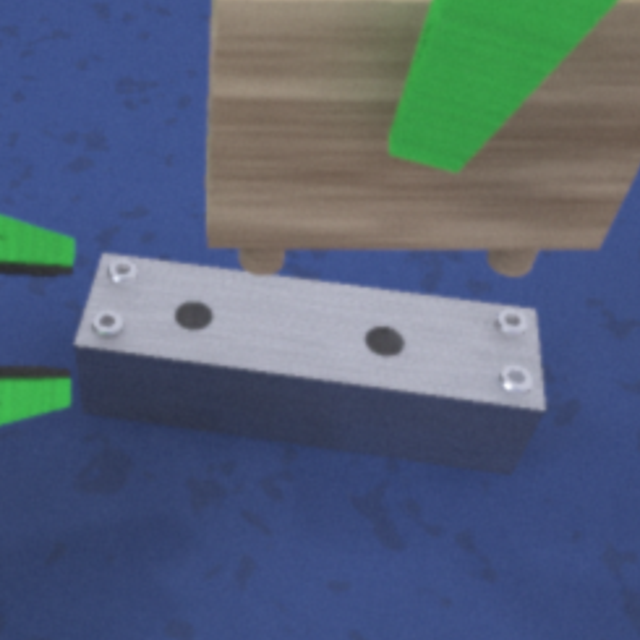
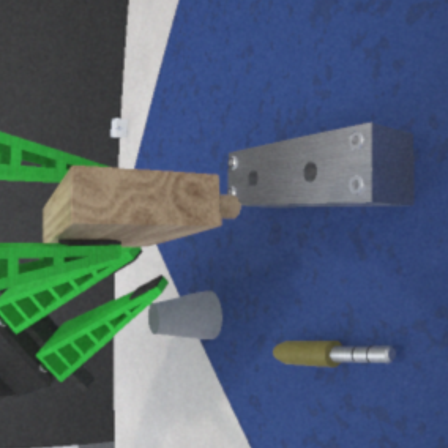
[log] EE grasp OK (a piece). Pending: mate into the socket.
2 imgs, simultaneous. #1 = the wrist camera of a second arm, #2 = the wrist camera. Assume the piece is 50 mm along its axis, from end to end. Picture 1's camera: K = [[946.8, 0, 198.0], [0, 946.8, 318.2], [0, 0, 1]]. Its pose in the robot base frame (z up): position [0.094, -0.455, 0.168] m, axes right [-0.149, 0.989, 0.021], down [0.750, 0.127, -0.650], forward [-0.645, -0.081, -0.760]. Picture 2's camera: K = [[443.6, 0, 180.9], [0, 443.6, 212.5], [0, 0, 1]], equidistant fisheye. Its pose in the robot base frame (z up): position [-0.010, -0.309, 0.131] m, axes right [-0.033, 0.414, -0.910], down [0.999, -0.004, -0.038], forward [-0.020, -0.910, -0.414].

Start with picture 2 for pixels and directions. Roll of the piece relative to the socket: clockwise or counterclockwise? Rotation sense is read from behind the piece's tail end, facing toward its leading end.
Counterclockwise

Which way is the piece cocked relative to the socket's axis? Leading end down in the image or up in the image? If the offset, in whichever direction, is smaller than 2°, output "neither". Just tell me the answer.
neither

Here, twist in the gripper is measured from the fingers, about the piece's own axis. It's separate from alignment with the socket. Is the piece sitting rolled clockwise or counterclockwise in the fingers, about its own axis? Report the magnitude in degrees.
10° counterclockwise

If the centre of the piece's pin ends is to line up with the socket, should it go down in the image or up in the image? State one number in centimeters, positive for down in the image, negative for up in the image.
-1.71

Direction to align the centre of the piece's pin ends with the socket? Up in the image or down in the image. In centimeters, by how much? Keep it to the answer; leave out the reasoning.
1.71 cm up

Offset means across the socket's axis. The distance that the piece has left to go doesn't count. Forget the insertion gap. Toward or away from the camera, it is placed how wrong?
Too much toward the camera

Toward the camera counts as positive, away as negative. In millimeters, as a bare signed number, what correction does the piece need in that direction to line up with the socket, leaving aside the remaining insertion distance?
-14.2

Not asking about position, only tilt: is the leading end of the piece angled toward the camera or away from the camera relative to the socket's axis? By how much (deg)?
0°
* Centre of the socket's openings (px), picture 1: (288, 328)
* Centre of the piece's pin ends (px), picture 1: (384, 262)
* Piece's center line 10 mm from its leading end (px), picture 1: (396, 215)
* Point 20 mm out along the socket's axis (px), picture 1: (298, 258)
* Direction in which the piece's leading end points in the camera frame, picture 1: [-0.02, 0.64, 0.77]
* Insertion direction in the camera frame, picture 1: [-0.02, 0.65, 0.76]
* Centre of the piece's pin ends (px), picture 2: (205, 217)
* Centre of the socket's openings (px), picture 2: (279, 175)
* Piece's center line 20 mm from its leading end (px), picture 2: (148, 216)
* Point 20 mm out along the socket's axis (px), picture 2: (237, 171)
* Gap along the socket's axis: 3.98 cm
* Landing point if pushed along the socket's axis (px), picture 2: (298, 220)
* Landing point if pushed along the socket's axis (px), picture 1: (348, 410)
